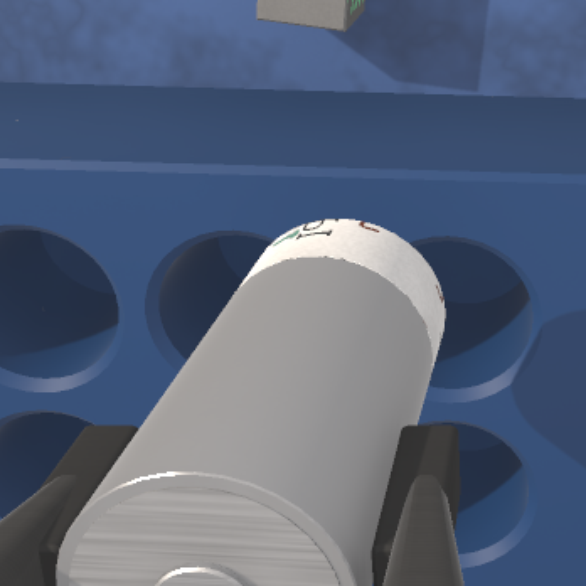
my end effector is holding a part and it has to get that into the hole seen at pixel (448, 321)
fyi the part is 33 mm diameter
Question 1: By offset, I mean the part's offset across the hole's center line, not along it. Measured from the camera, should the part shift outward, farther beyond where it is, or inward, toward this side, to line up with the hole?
Outward
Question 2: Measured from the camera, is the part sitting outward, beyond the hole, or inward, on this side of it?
Inward
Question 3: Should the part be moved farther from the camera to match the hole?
Yes
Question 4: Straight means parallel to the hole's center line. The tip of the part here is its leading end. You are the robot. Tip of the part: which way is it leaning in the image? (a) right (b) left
a
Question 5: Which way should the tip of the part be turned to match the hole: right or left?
Left
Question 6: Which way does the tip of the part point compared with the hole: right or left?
Right
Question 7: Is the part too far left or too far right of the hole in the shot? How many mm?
Left, 18.4 mm
